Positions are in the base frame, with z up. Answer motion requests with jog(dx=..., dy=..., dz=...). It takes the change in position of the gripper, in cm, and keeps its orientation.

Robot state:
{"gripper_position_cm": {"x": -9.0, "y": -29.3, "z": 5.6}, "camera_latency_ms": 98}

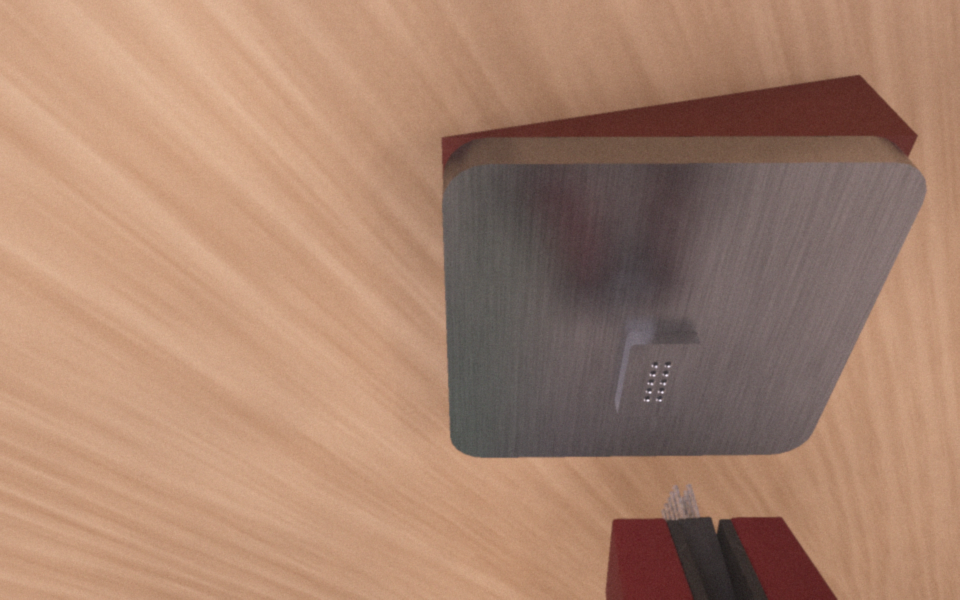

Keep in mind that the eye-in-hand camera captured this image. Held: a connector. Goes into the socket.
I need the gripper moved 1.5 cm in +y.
jog(dx=0.0, dy=1.5, dz=0.0)
